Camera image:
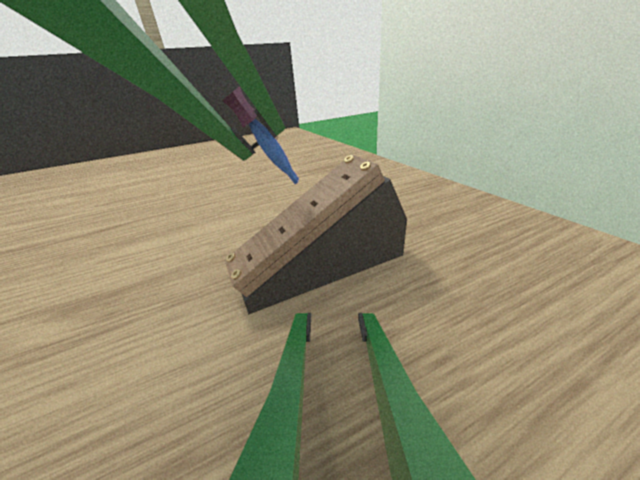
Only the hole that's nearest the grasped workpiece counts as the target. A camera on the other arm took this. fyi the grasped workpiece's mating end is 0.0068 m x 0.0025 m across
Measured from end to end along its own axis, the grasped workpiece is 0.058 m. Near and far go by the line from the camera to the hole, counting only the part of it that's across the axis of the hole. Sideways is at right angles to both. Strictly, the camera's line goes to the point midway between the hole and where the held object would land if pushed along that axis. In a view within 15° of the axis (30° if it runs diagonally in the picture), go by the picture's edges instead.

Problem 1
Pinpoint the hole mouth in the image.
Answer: [313, 203]

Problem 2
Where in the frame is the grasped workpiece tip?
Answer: [297, 181]

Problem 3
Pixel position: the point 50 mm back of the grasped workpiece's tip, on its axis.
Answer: [241, 107]

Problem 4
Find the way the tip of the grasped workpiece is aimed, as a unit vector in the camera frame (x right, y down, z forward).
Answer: [0.54, 0.66, 0.52]

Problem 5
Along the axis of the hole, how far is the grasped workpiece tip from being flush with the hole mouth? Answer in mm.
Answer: 15.2 mm

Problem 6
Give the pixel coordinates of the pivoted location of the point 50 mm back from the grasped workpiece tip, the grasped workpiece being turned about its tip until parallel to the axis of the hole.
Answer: [244, 107]

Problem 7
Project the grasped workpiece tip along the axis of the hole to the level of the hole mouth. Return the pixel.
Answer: [309, 198]

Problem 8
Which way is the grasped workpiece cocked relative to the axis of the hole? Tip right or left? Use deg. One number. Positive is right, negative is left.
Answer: 1.4

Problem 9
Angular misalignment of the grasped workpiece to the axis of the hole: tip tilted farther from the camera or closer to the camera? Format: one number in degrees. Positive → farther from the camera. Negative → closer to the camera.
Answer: -6.9

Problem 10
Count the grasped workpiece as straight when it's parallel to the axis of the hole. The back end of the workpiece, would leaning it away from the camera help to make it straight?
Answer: No

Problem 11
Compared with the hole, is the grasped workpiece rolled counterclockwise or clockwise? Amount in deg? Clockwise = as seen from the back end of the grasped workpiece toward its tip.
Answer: Can't tell exactly from this view: somewhere between 43.0° clockwise and 1.0° clockwise. A closer look or another angle would help.

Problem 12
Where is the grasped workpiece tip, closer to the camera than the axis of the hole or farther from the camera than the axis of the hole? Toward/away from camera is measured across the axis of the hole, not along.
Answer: farther

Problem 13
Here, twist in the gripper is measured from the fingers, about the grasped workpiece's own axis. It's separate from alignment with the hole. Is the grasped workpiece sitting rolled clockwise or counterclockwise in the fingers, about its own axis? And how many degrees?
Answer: Can't tell exactly from this view: somewhere between 35.0° clockwise and 6.0° counterclockwise. A closer look or another angle would help.
